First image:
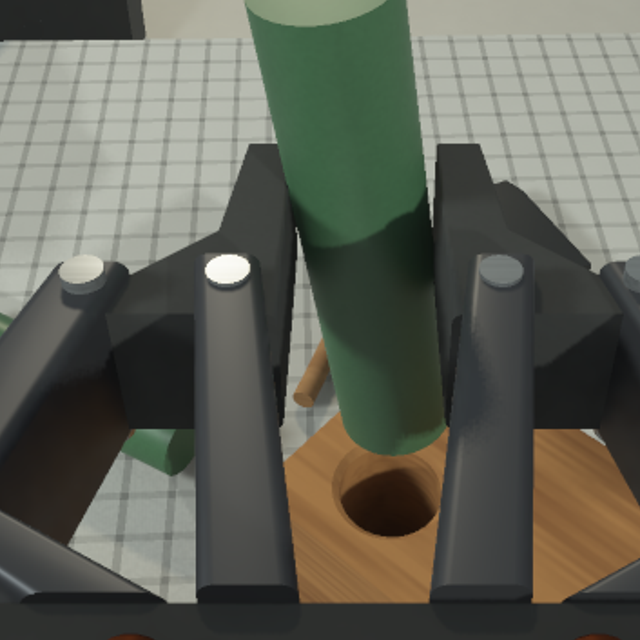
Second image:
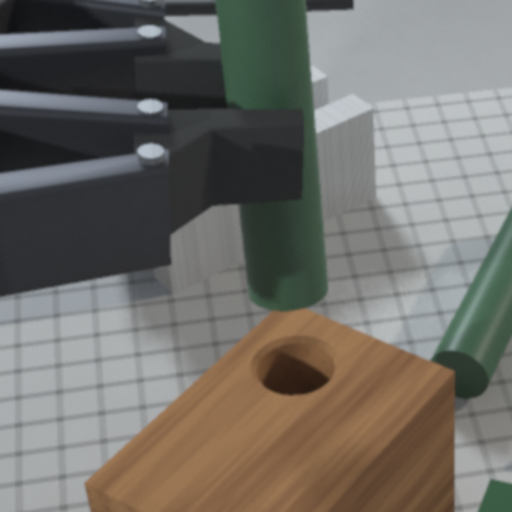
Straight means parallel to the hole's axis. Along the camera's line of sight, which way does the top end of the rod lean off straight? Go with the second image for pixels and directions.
Away from the camera
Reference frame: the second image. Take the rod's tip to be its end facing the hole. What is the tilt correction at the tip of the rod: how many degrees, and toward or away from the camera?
8° away from the camera
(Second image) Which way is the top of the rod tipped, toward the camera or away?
away
